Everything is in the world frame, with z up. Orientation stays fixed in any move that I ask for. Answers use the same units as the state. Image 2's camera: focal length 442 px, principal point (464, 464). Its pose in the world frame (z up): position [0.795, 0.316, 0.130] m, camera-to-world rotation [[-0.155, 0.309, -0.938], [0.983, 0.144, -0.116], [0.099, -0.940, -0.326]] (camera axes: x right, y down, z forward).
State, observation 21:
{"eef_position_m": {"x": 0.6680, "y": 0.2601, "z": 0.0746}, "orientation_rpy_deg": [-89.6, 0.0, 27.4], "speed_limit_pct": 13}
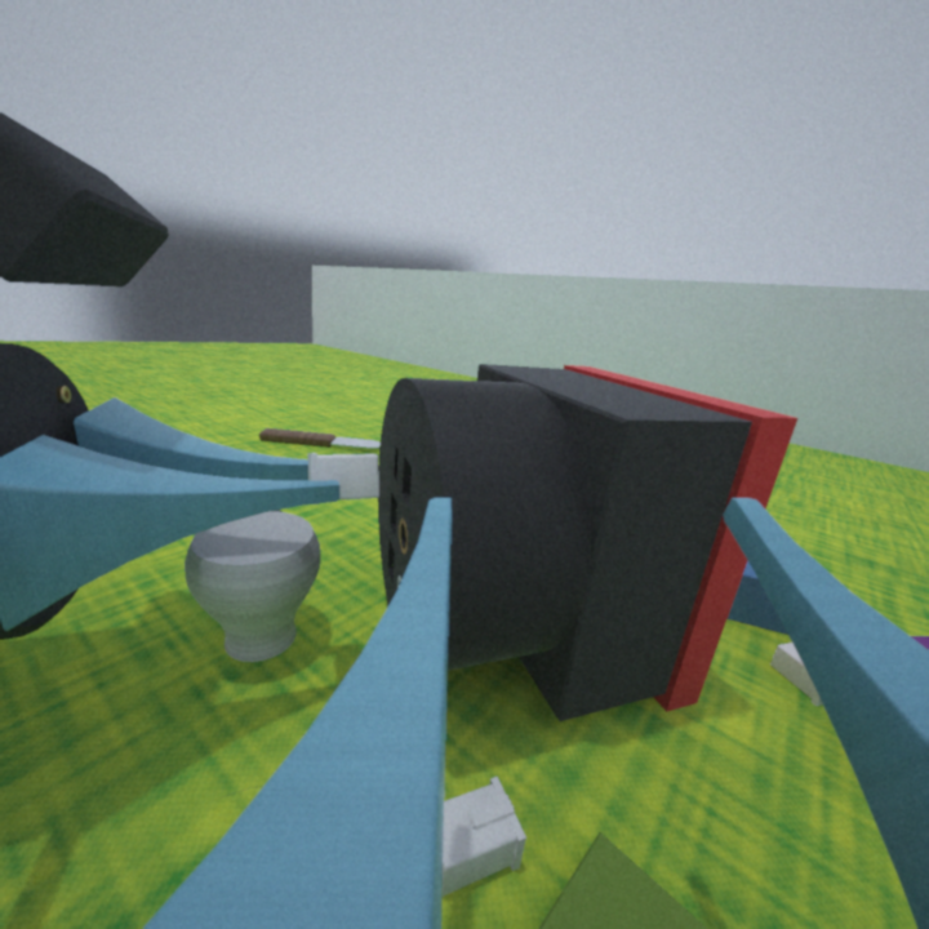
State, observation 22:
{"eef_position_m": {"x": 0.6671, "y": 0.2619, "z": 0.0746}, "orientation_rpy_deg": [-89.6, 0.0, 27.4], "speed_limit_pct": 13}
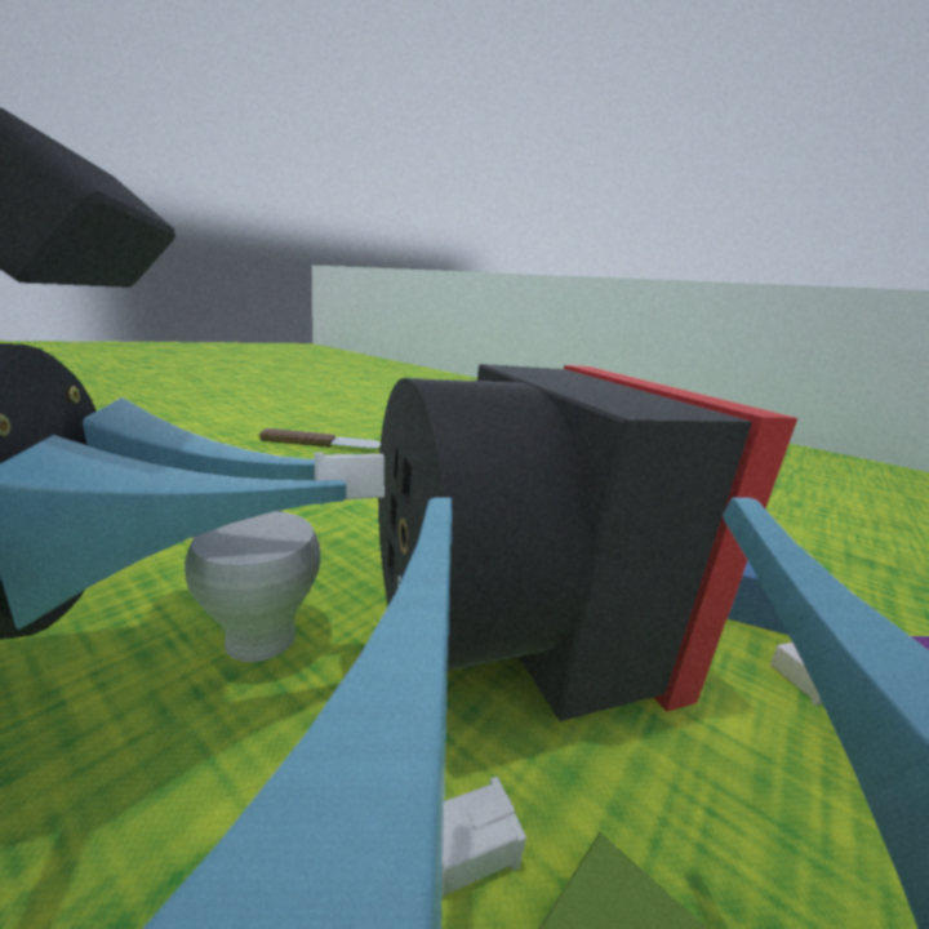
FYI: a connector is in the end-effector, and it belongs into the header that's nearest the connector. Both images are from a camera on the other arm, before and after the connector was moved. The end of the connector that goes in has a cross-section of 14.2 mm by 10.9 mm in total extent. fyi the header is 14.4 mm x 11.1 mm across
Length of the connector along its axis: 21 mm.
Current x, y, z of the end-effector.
{"x": 0.6671, "y": 0.2619, "z": 0.0746}
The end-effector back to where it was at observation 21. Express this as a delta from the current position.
{"x": 0.0009, "y": -0.0018, "z": 0.0000}
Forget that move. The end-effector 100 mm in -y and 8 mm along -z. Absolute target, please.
{"x": 0.6671, "y": 0.1619, "z": 0.0666}
